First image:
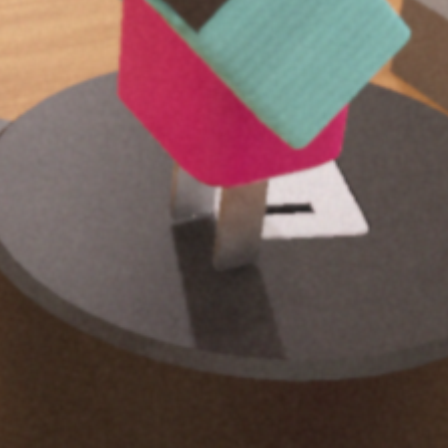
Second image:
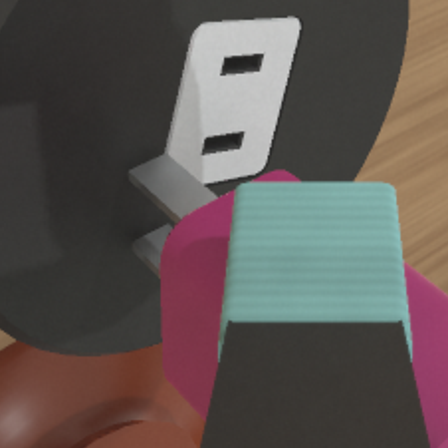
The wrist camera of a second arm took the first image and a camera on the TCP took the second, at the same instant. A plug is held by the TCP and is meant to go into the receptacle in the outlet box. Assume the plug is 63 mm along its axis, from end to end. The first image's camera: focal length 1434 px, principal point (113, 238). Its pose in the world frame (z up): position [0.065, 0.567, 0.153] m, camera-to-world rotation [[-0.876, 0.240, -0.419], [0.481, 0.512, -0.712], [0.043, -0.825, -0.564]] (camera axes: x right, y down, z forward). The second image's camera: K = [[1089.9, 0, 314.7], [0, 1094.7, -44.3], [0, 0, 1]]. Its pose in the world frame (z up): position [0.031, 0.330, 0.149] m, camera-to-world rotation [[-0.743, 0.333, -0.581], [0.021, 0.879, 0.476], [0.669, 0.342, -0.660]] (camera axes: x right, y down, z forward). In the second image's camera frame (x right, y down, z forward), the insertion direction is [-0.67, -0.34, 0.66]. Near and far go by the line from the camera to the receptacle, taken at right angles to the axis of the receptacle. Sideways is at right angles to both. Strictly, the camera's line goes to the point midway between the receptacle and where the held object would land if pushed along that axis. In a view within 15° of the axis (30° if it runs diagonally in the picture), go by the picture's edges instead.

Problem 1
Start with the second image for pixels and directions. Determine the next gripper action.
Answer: Roll the plug 17° clockwise, as seen from its tail end. Move the plug 18 mm up in the image and 2 mm farther from the camera. Then slide it straight in.
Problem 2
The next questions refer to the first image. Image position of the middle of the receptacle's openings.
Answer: (276, 185)
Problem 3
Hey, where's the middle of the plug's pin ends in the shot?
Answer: (212, 239)
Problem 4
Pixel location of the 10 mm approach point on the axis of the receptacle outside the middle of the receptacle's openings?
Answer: (284, 125)
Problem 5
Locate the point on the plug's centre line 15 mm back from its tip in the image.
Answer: (222, 146)
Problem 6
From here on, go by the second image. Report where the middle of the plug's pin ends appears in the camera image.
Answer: (147, 200)
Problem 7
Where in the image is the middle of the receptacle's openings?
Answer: (232, 104)
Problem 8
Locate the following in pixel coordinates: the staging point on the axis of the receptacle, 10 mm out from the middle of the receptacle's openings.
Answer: (276, 134)
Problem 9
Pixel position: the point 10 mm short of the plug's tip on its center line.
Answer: (188, 238)
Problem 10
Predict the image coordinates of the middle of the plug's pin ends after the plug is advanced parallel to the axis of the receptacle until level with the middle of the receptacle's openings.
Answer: (146, 199)
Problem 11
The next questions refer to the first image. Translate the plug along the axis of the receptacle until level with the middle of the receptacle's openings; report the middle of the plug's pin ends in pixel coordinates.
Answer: (212, 241)
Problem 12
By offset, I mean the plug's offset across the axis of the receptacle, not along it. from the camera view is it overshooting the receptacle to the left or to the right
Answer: to the left
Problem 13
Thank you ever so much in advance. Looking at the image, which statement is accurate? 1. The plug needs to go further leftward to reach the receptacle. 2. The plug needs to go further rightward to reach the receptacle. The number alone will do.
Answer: 2
